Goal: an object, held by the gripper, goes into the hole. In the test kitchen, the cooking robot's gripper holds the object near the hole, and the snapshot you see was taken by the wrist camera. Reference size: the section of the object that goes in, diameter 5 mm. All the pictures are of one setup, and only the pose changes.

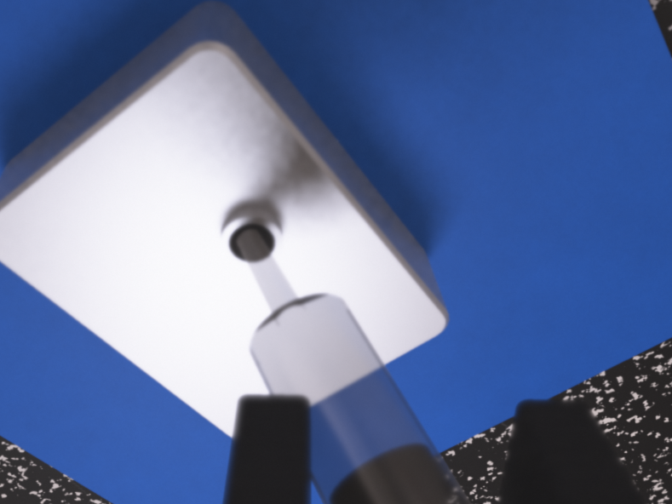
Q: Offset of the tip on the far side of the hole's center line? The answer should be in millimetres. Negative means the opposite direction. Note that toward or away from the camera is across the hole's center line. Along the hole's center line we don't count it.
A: -1.8
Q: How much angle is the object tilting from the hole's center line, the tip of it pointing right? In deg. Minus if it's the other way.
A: -21
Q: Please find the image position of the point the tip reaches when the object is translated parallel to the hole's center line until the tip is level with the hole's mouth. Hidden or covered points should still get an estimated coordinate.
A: (248, 234)

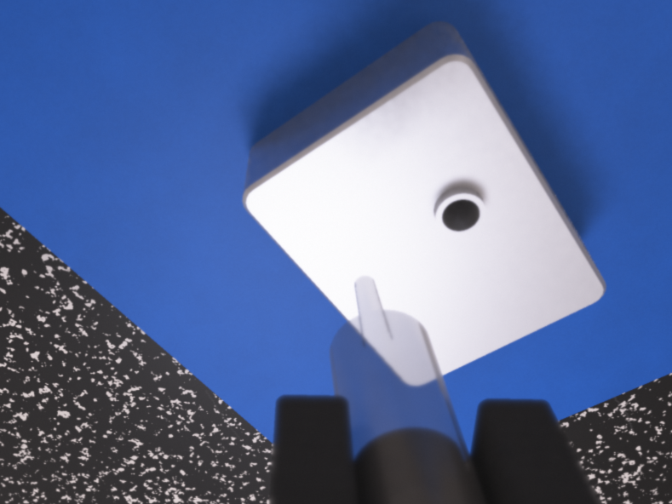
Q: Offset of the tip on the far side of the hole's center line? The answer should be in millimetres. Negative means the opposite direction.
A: -5.9
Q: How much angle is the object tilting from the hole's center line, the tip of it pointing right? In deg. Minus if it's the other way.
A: -5
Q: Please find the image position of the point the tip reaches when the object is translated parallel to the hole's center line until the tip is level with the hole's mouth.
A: (357, 214)
